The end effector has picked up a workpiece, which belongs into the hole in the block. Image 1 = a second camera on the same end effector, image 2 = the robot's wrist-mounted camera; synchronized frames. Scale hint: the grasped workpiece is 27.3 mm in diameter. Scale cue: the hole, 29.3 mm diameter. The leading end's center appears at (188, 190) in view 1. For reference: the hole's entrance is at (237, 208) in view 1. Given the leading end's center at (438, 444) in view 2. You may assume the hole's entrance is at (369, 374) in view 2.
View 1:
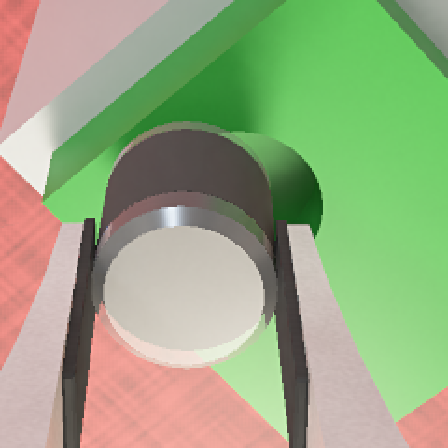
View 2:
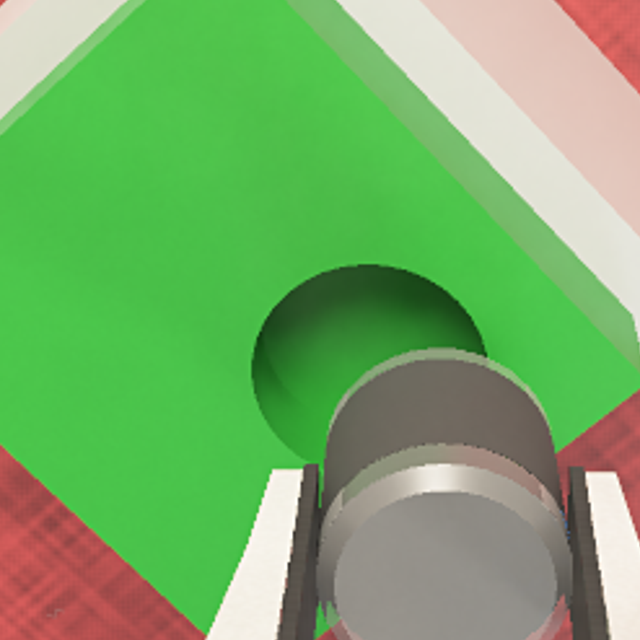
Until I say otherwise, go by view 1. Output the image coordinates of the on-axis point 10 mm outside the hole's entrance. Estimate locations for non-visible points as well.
(240, 237)

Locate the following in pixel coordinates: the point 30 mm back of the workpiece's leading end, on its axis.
(184, 285)

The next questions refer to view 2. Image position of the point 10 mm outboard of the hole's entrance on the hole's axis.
(366, 410)

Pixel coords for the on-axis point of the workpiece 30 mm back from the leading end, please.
(444, 573)

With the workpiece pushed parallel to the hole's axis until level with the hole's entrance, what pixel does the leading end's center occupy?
(439, 421)

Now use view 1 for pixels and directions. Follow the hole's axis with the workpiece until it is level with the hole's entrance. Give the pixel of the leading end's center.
(188, 174)

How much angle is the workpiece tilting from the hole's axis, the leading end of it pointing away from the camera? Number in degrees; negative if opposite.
0

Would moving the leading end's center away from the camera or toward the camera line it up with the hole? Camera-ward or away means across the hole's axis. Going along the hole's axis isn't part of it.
Away

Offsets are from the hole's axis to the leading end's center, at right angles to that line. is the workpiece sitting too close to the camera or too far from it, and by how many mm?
too close to the camera, 7 mm

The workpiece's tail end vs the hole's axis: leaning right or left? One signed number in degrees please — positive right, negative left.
-1

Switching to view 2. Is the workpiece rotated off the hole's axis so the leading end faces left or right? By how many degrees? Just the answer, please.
Left, 1°
